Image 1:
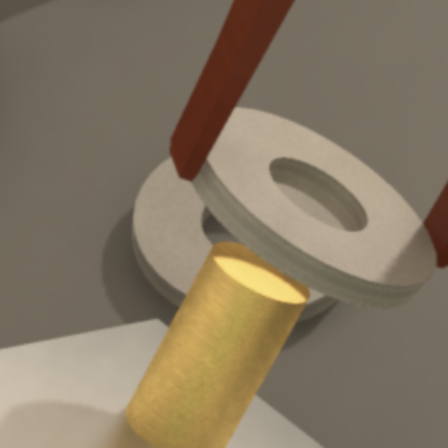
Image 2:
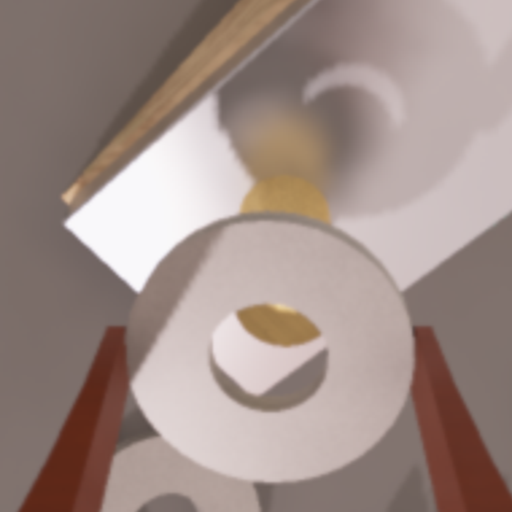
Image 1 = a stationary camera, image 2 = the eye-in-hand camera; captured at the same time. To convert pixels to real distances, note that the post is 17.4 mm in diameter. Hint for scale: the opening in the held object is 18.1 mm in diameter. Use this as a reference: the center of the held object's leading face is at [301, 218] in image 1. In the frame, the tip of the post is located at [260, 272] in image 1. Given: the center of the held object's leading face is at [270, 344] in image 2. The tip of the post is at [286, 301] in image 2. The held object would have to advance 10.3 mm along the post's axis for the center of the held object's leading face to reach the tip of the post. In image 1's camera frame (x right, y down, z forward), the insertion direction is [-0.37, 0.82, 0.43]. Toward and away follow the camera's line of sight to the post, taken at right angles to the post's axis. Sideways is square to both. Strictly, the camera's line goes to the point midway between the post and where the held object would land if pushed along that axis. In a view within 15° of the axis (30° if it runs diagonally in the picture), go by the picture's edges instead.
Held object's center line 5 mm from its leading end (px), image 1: [318, 194]
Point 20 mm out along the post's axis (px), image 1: [318, 166]
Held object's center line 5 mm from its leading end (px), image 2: [268, 359]
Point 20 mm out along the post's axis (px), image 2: [288, 369]
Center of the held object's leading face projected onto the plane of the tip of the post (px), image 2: [270, 311]
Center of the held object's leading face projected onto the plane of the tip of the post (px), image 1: [272, 271]
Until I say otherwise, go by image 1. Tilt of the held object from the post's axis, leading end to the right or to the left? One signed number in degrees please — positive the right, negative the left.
-6
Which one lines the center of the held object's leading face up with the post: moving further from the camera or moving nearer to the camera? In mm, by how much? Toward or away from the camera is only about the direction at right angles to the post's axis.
3 mm nearer
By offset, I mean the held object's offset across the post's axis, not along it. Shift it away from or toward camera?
Toward
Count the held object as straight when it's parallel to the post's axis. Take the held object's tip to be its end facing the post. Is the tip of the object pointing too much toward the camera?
No
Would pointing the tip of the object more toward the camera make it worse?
No
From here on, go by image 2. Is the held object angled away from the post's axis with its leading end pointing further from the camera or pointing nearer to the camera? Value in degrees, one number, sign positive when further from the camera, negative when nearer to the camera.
7
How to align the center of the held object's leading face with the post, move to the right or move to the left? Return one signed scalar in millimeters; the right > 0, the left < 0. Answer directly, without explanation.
3
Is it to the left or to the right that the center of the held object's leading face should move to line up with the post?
Right
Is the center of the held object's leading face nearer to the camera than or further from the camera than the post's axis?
Further
